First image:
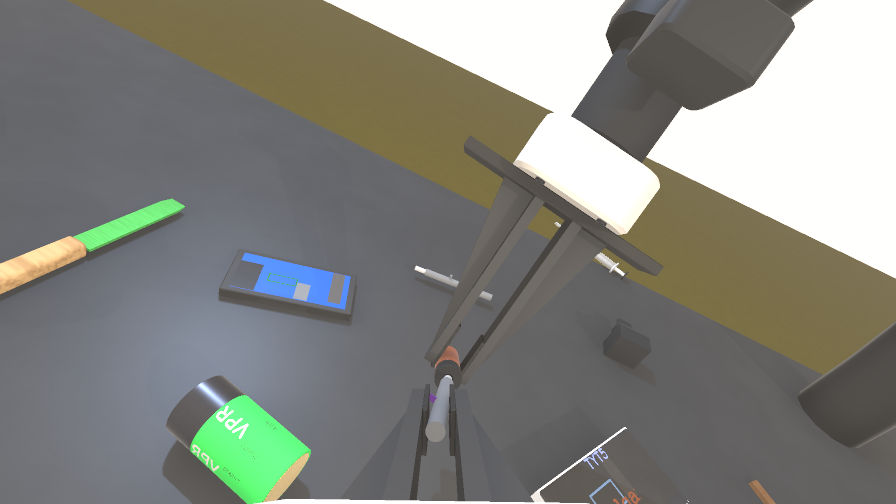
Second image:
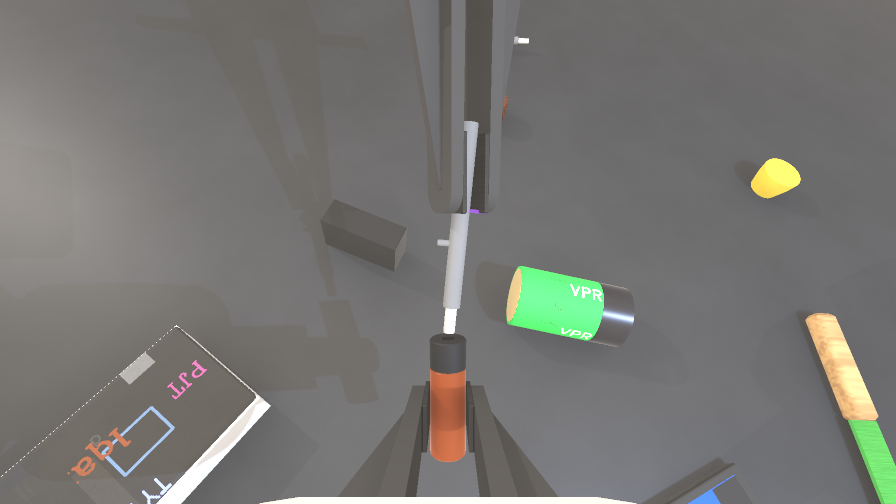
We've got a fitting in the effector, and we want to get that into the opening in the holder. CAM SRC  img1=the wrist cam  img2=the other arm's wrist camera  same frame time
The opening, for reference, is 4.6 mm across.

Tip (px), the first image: x=447, y=379
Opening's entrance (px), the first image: x=448, y=378
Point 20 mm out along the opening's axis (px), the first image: x=448, y=392
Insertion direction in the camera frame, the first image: [-0.01, 0.01, 1.00]
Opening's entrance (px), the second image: x=448, y=338
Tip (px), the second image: x=448, y=332
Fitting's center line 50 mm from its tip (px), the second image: x=462, y=190
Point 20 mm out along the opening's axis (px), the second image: x=448, y=283
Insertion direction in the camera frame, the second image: [0.00, 0.99, 0.12]
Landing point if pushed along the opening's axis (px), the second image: x=448, y=338
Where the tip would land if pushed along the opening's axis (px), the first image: x=447, y=378

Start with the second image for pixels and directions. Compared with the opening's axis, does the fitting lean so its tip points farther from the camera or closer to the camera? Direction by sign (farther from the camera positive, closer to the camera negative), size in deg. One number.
2

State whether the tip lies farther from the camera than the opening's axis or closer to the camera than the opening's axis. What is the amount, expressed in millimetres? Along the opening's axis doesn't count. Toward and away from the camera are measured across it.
Closer, 0.1 mm

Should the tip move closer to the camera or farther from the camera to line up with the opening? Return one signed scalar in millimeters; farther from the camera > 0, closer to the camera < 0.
0.1

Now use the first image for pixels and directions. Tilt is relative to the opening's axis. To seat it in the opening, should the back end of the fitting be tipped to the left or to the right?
right

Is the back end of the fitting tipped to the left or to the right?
left
